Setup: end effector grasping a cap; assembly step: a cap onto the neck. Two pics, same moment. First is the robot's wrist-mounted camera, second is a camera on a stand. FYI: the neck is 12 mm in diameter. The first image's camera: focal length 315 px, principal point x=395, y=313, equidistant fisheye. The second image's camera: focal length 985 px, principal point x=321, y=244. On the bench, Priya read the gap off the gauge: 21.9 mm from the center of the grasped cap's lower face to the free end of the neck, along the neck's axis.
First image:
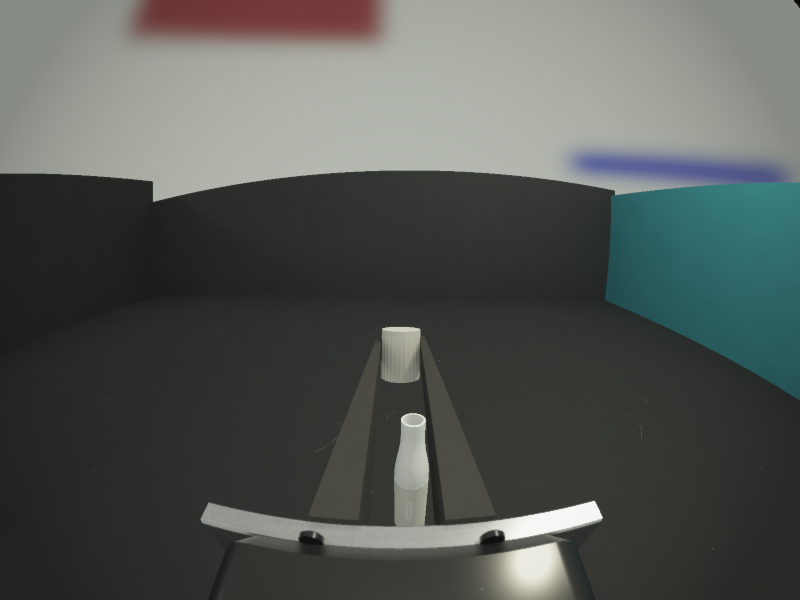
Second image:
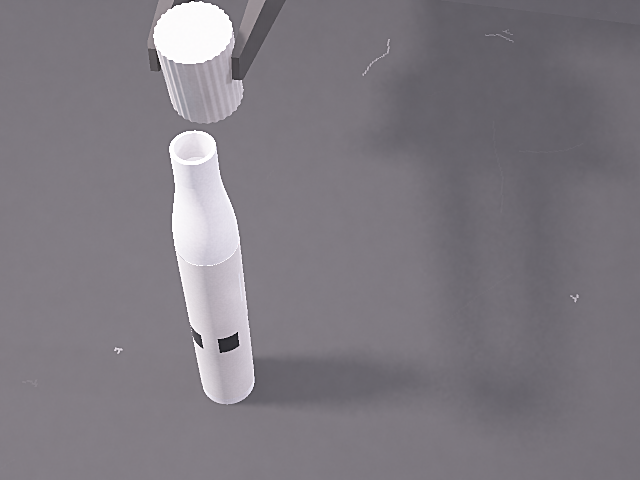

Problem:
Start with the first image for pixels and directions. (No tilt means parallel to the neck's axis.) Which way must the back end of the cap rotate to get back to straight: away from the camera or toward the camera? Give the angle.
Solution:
Toward the camera, 10°
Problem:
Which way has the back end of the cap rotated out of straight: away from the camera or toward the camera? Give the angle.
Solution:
Away from the camera, 10°
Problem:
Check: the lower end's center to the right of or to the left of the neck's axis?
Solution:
Left
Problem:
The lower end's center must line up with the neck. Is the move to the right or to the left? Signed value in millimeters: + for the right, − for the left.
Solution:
+6.4
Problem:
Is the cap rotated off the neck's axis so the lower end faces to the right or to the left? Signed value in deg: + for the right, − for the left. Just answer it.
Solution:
0
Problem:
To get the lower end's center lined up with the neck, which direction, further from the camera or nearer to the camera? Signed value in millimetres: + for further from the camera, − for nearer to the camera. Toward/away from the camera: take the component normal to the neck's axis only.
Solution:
-1.9
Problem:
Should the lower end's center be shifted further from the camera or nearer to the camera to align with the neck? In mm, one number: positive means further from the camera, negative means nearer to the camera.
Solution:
-1.9
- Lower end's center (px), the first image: x=400, y=377
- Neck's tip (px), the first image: x=413, y=419
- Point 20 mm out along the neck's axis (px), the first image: x=414, y=383
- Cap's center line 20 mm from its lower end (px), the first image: x=401, y=334
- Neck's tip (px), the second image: x=192, y=147
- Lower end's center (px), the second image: x=207, y=93
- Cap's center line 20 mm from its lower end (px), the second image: x=194, y=39
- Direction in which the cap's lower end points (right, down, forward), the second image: [0.03, 0.46, 0.89]
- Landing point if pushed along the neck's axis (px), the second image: x=215, y=155
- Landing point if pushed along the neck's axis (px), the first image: x=400, y=417
